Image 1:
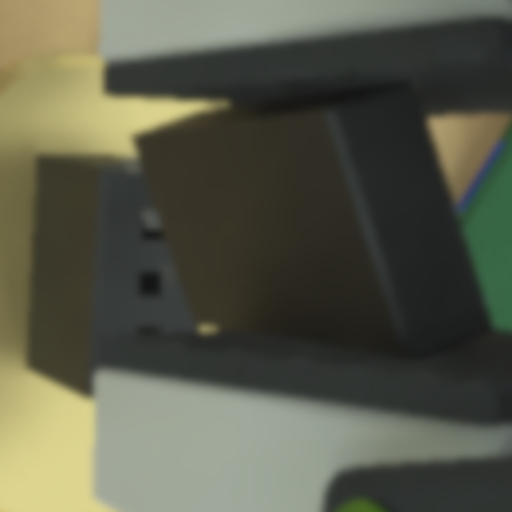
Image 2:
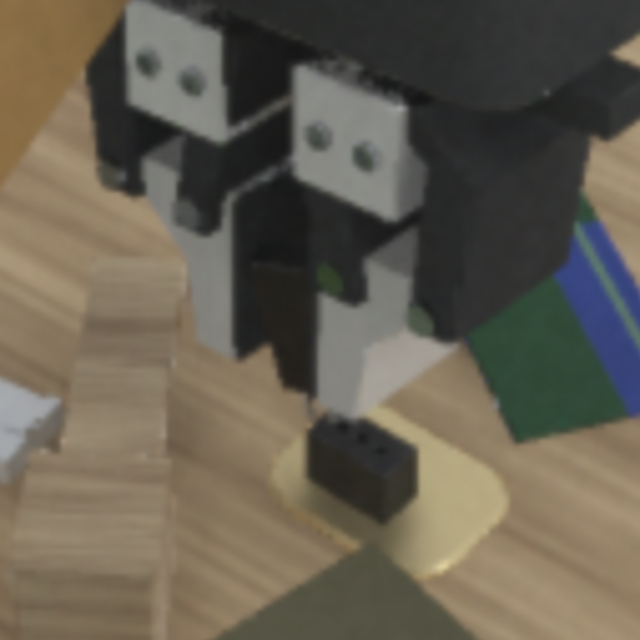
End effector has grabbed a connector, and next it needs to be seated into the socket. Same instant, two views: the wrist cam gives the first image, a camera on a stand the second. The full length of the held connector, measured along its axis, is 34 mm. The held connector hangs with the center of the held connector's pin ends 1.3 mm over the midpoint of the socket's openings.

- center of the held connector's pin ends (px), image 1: (151,216)
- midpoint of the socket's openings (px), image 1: (152,284)
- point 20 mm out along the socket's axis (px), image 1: (325,342)
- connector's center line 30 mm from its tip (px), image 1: (372,220)
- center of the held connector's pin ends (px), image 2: (333,420)
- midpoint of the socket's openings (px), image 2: (361,437)
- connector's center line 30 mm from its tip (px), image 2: (297,276)
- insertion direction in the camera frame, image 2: [0.01, 0.81, 0.59]
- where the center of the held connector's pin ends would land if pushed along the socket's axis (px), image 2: (333,426)
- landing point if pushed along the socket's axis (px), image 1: (142,214)
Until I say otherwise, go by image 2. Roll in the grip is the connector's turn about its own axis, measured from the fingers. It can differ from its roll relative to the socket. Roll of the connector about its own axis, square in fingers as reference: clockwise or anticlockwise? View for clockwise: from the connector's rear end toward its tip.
anticlockwise
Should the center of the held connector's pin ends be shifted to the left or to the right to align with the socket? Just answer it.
right
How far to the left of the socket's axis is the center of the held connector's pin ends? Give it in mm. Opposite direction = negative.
+4
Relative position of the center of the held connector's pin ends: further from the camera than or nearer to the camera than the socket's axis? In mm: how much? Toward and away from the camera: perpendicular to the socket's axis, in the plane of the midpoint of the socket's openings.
further, 2 mm
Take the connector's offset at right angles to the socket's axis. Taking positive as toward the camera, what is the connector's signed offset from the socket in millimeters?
-2 mm
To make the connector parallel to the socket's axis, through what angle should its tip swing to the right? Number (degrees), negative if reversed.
-10
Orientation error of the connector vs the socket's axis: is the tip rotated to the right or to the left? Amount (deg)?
right, 10°
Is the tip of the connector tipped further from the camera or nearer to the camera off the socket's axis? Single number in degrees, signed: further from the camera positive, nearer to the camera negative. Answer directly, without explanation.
+2
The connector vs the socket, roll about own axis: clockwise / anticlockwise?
anticlockwise
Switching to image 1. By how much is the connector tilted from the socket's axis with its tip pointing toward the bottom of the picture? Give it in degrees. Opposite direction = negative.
+4
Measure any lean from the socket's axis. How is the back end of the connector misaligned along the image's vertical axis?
Tilted up
